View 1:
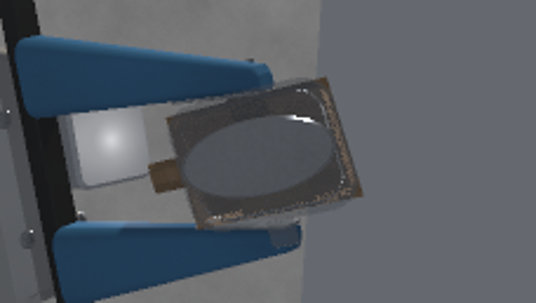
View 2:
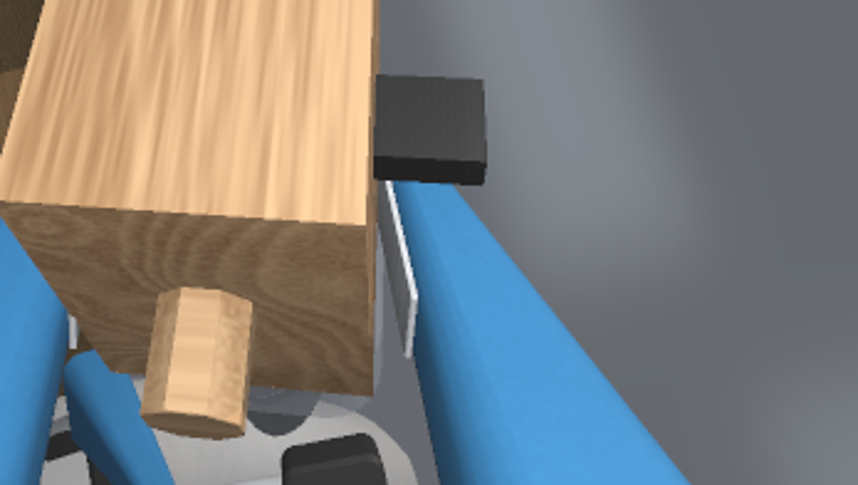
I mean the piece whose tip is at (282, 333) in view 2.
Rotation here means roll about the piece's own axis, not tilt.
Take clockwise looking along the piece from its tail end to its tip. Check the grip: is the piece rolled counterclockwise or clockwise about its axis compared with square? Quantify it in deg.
5.7 deg clockwise
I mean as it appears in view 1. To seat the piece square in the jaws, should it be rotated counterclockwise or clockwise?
clockwise
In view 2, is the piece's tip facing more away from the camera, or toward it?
away
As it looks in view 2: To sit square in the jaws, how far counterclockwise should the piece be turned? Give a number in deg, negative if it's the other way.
5.7
